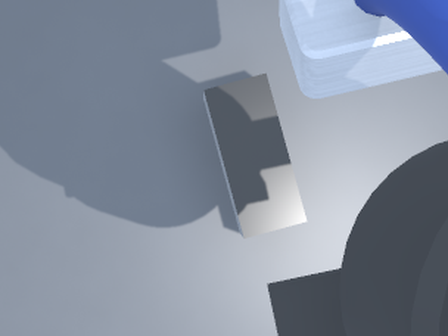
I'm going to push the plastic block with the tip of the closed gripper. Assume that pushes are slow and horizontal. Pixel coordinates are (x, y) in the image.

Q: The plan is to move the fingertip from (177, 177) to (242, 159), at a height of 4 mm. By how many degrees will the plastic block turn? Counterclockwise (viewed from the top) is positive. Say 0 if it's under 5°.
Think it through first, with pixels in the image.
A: In the image, it goes mostly right.
The center of mass is at (252, 156).
The push's line passes through the center of mass.
Pushing right, through the center of mass, slides it with almost no turn.
Answer: 0
